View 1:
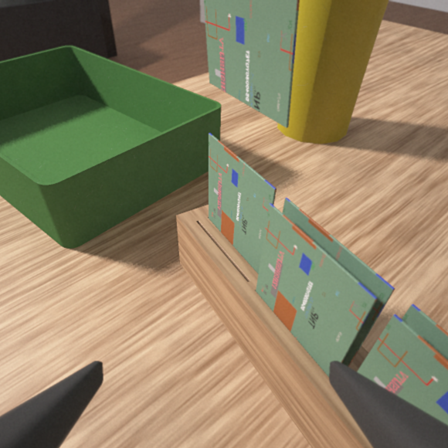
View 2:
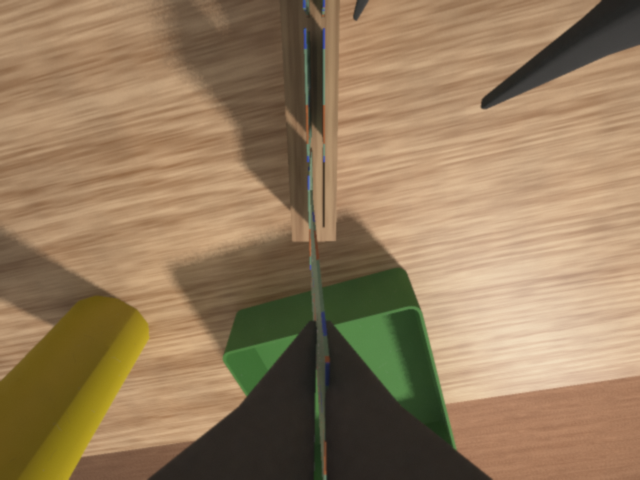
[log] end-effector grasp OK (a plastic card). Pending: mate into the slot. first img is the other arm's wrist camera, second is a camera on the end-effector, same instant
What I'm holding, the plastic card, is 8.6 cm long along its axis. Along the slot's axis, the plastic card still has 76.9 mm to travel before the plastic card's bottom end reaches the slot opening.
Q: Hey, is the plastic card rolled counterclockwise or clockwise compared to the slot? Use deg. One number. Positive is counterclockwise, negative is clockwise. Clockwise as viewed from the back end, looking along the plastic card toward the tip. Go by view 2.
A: 0
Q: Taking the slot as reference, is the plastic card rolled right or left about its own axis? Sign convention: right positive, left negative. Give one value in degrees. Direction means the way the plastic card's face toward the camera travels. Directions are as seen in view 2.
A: 0
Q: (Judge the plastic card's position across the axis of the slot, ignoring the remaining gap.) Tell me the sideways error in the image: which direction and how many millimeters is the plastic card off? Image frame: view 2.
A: Left, 6.0 mm
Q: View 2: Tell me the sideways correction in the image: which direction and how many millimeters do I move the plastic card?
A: Right, 6.0 mm
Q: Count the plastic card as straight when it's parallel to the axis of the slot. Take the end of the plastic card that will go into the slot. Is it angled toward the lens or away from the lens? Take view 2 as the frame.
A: Toward the lens
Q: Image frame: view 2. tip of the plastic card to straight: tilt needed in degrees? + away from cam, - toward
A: +3°
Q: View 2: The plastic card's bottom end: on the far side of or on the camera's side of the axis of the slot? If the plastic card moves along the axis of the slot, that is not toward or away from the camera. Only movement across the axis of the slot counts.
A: camera's side
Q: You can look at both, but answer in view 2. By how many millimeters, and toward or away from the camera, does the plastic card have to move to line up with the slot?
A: 3.0 mm away from the camera.
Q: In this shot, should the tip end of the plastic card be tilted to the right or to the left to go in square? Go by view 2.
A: It should be tilted to the right.
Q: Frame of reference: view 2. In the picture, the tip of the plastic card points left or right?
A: left
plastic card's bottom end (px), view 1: (244, 102)
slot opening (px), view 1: (221, 248)
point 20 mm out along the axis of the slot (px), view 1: (222, 219)
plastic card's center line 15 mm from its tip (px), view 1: (244, 59)
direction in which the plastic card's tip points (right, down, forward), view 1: [0.06, 0.68, 0.73]
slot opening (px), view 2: (323, 189)
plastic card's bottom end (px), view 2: (311, 245)
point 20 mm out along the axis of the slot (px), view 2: (323, 201)
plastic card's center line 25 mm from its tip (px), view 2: (314, 279)
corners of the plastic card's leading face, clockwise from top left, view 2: (310, 192), (312, 192), (313, 289), (311, 289)
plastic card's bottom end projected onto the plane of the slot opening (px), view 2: (314, 185)
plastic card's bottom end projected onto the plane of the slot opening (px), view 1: (233, 248)
